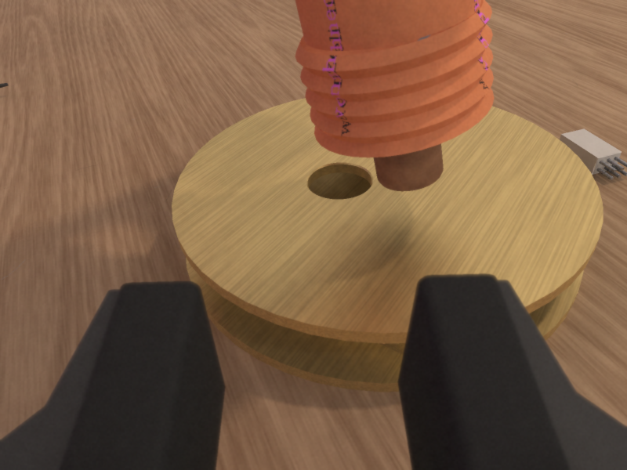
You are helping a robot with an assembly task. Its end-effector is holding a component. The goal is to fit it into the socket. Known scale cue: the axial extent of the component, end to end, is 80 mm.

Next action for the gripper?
Swing the component's top 9.9° to the right and 2.2° toward the viewer, pivoting on its tip. Move the component 2.13 cm to the left and 1.63 cm away from the viewer. Then guide it straight in.
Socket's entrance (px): (339, 180)
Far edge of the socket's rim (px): (341, 163)
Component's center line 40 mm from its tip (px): (390, 30)
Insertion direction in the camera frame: [0.06, 0.77, 0.63]
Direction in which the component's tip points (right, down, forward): [0.23, 0.79, 0.57]
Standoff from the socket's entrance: 1.28 cm
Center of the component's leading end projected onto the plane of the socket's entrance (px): (407, 210)
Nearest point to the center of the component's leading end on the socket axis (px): (338, 145)
